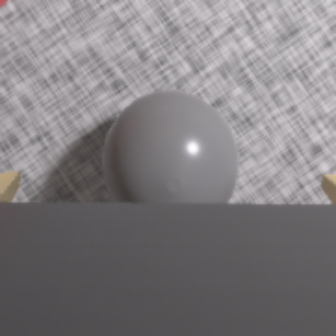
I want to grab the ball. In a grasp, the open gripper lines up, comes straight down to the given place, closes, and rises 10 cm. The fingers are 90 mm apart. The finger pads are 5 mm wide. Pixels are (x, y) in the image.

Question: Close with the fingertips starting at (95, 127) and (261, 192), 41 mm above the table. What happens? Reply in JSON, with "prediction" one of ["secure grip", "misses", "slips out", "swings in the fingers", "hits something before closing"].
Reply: {"prediction": "secure grip"}
